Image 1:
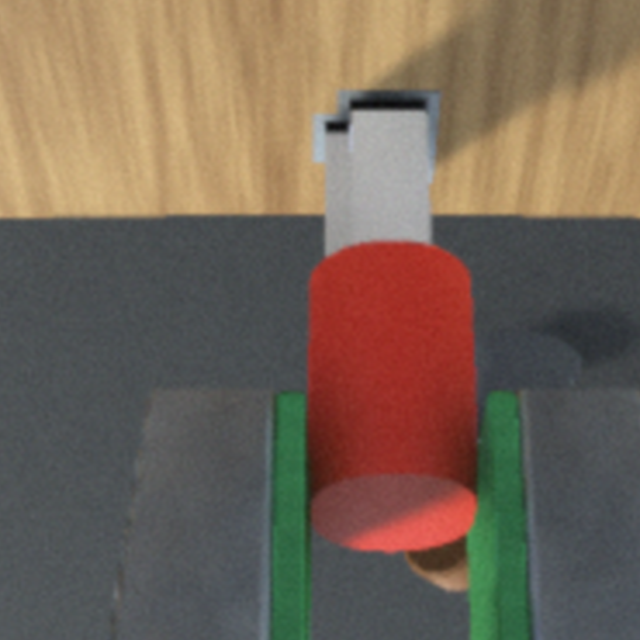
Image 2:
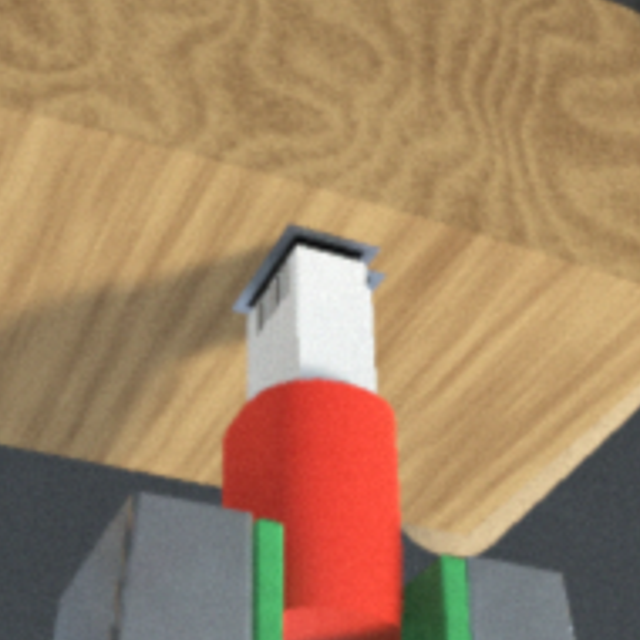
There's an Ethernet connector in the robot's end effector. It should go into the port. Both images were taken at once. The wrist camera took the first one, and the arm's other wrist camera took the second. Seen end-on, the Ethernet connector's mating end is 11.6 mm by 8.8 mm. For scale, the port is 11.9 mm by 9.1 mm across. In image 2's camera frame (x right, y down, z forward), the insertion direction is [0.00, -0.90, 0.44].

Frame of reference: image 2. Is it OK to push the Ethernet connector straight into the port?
Yes. It's lined up and straight, so push it straight in.
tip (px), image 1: (386, 148)
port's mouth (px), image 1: (386, 138)
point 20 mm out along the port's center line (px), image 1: (390, 329)
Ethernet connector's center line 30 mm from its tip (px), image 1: (392, 449)
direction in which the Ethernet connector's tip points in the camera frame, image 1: [0.00, -0.90, 0.44]
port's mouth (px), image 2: (304, 279)
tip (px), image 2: (304, 288)
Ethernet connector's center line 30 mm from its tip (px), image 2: (310, 583)
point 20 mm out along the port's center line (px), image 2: (308, 465)
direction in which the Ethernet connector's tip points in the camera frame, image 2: [0.00, -0.90, 0.44]
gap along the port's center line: 1.1 mm
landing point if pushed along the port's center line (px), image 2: (304, 279)
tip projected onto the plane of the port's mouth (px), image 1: (386, 138)
